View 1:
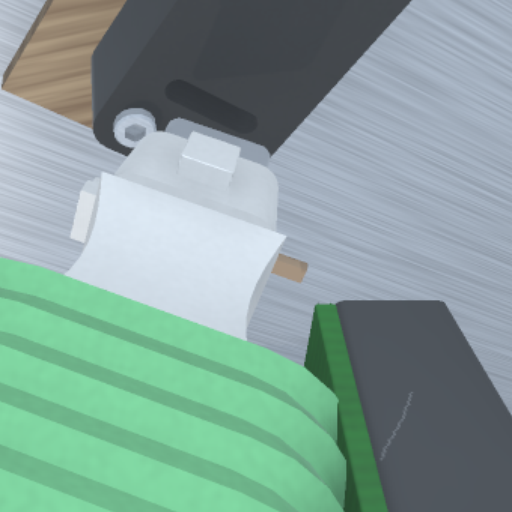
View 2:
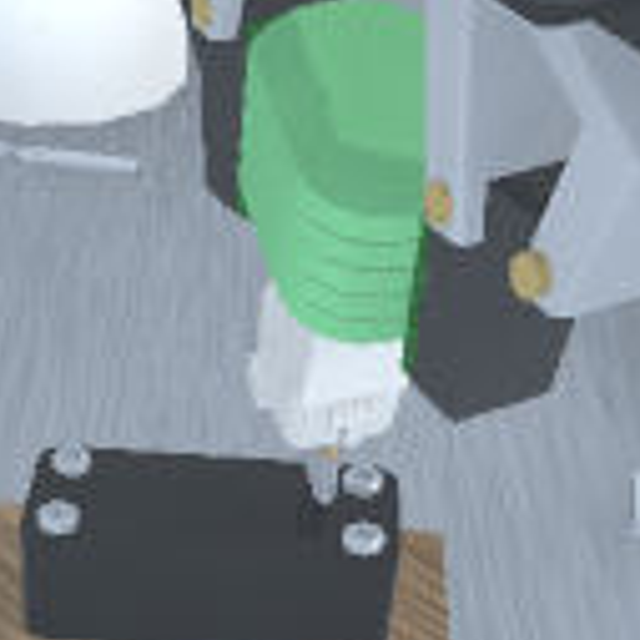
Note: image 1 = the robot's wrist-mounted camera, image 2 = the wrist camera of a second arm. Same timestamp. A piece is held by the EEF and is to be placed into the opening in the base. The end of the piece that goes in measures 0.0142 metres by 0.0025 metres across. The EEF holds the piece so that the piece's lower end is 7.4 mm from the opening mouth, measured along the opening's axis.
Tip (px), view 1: (219, 139)
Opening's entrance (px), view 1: (212, 107)
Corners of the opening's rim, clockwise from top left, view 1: (174, 75), (262, 119), (247, 137), (160, 95)
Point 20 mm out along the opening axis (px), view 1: (235, 203)
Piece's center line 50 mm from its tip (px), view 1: (111, 428)
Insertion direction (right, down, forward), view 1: [-0.08, -0.65, 0.76]
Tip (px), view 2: (313, 466)
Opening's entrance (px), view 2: (309, 508)
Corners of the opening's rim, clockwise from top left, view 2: (298, 480), (322, 481), (320, 538), (295, 536)
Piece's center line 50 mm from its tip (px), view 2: (354, 212)
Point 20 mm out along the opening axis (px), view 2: (321, 389)
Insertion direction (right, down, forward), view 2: [-0.02, 0.75, 0.66]
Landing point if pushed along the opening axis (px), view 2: (309, 509)
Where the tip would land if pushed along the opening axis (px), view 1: (212, 107)
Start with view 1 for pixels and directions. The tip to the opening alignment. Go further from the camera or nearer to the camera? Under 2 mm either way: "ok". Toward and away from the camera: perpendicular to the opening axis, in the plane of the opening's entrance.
ok
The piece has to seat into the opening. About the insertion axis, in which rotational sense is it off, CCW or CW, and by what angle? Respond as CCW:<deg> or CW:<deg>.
CCW:19
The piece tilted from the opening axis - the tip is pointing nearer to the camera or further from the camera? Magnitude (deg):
Further, 15°
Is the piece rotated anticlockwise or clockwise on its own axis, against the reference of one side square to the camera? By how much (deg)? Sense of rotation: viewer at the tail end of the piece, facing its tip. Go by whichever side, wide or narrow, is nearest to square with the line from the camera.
Anticlockwise, 2°
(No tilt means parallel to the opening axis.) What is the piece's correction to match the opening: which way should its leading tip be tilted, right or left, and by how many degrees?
Left, 15 degrees
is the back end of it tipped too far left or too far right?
left
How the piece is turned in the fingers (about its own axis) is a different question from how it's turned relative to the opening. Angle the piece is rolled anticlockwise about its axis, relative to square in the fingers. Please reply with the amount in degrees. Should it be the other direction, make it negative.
-14
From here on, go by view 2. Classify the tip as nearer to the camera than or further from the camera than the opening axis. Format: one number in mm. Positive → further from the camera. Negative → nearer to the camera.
0
